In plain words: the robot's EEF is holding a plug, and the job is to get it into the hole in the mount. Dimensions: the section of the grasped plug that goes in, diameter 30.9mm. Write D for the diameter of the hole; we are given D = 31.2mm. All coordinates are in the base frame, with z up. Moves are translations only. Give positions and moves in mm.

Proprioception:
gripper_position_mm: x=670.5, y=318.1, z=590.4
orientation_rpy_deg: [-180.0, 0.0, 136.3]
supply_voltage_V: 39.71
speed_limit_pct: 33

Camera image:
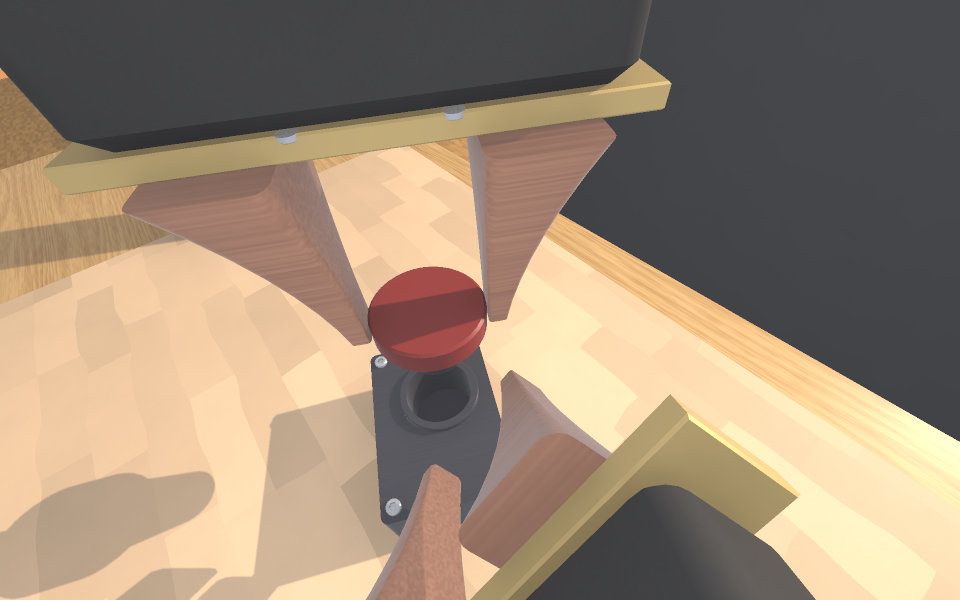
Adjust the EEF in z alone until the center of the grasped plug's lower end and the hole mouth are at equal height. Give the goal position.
x=670.5, y=318.1, z=557.9
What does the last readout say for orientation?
[-180.0, 0.0, 136.3]
